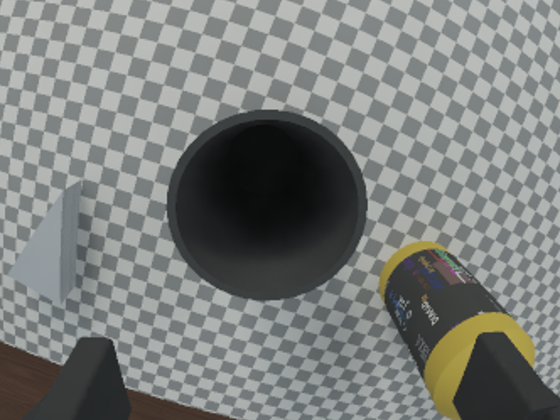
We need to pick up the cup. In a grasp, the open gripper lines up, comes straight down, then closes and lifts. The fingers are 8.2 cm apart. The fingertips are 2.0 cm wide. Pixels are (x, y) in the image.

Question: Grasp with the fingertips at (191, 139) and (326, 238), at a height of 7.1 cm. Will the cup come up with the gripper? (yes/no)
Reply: yes
